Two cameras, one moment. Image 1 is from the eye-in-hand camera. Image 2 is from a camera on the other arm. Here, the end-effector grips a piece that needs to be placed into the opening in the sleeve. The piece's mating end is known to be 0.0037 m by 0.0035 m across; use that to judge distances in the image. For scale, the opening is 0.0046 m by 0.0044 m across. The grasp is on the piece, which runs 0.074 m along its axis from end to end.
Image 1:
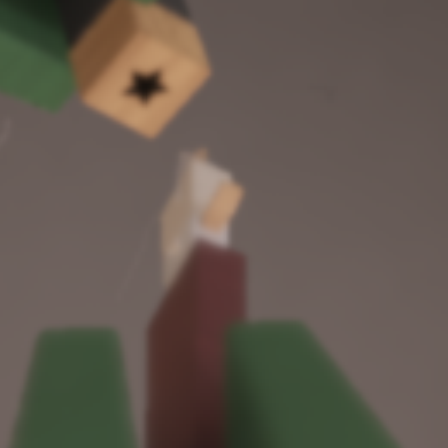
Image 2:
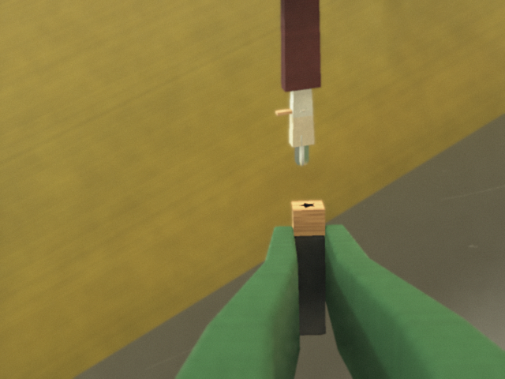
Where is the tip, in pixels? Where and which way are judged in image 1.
x=195, y=160
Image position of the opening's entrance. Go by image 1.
x=146, y=86
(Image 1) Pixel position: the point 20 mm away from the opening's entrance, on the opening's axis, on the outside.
x=190, y=229
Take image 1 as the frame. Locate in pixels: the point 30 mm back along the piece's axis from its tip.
x=194, y=360
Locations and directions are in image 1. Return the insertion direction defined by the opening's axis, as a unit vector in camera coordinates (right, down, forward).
[-0.09, -0.62, 0.78]
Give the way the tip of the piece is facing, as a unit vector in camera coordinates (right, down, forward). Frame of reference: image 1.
[0.12, -0.48, 0.87]
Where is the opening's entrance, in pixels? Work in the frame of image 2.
x=307, y=205
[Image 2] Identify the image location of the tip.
x=301, y=164
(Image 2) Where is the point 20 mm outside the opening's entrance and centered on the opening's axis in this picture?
x=306, y=131
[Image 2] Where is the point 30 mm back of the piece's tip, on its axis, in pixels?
x=300, y=49
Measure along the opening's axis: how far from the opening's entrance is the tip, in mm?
11 mm
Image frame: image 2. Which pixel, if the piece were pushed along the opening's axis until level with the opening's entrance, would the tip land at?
x=302, y=203
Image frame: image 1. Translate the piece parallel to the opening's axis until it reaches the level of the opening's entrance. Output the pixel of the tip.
x=171, y=85
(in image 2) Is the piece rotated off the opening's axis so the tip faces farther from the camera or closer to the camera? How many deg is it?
farther, 15.2°
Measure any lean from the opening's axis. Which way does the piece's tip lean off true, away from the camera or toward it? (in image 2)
Away
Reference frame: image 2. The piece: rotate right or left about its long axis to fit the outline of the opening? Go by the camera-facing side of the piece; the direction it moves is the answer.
left
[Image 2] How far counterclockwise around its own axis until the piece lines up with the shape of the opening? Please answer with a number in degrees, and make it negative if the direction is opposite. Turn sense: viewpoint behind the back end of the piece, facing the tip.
-13.2
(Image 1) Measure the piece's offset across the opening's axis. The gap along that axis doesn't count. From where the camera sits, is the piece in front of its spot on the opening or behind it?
behind
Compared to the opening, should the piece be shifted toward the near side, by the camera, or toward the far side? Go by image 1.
Toward the near side, 1 mm.
